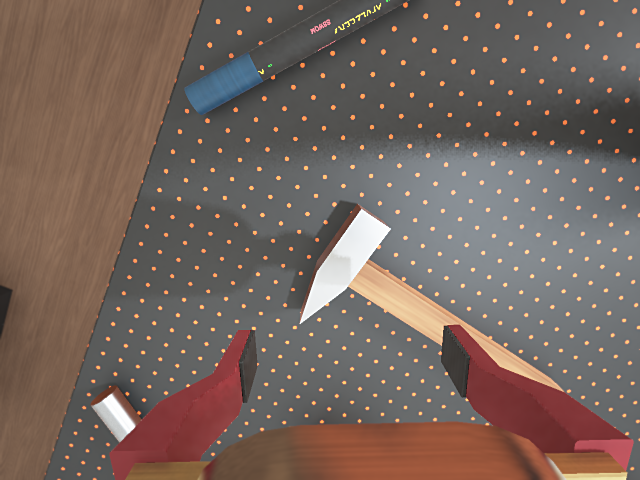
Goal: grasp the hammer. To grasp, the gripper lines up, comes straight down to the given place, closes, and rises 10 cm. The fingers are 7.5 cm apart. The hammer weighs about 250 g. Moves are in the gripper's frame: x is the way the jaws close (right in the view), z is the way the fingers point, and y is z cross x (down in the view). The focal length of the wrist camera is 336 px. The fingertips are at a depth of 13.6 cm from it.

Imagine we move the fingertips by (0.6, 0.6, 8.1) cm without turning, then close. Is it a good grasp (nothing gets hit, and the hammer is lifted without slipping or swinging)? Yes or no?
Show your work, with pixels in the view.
Open fingertips: (289, 283) and (405, 280)
Their height above the table: 1.0 cm
Way in: a finger hits the hammer at (409, 296).
Answer: No

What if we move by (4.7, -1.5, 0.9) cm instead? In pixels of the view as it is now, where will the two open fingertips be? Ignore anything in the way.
(370, 301) and (550, 297)

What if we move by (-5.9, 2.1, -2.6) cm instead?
(76, 449) and (292, 444)

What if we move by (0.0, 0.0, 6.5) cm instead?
(276, 285) and (402, 281)

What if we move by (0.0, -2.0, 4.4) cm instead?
(268, 265) and (414, 262)
